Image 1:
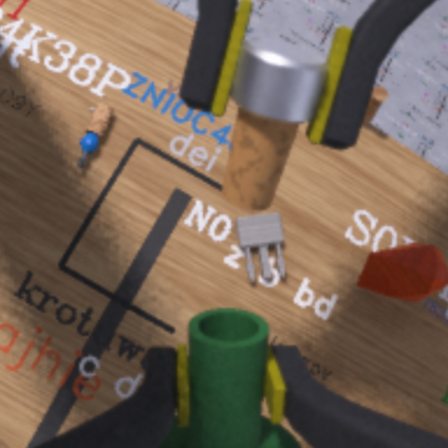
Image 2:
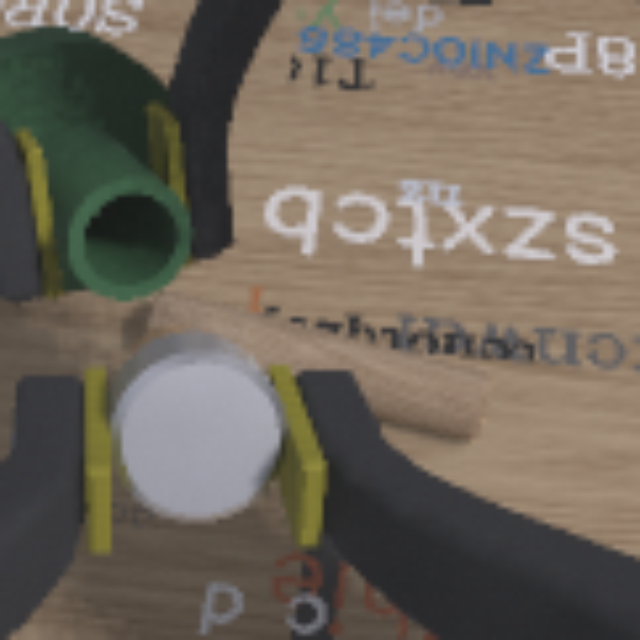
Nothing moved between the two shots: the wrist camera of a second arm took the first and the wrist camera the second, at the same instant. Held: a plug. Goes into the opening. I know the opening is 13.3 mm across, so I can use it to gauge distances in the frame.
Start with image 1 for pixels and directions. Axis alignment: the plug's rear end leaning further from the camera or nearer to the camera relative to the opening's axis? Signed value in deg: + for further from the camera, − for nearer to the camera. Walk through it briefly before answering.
If it were straight, the plug would be seen about 74° from end-on
It's seen about 63° from end-on
Its rear end leans 74 - 63 = 11° nearer to the camera, so its tip points further from the camera
So: -11

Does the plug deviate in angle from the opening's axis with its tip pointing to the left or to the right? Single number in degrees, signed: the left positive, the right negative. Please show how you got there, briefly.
Tip at (246, 197)
30 mm back along its center line: (283, 63)
If it were straight, that would be at (250, 54)
The difference has a component of 31.5 px to the right
At about 5.1 px/mm, that's 31.5 / 5.1 = 6.2 mm
Its rear end leans asin(6.2 / 30) = 12° that way, so its tip points to the left
So: +12

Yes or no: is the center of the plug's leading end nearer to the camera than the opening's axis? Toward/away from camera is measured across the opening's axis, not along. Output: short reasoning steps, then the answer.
Image 1: tip at (246, 197), opening at (228, 326)
Image 2: tip at (171, 368), opening at (130, 240)
Let g be the gap along the axis, d the offset away from image 1's camera, and s the offset to the right in image 1
s ≈ 2.6 mm
In image 1 it looks 27.3 mm out along the axis: 0.88 g + 0.48 d - 0.01 s = 27.3
In image 2 it looks -6.6 mm across the axis (right is positive): -0.61 d - 0.79 s = -6.6
Solving: g = 27.0 mm, d = 7.5 mm
So: No
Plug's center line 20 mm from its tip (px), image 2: (188, 408)
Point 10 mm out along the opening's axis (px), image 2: (151, 263)
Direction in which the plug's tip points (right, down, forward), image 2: [-0.06, -0.04, 1.00]
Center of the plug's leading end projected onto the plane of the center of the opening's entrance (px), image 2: (113, 292)
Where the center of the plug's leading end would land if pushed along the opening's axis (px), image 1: (241, 311)

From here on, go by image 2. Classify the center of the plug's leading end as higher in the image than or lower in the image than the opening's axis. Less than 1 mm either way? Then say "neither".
Lower

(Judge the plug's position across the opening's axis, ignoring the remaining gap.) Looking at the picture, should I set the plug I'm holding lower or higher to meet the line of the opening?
higher
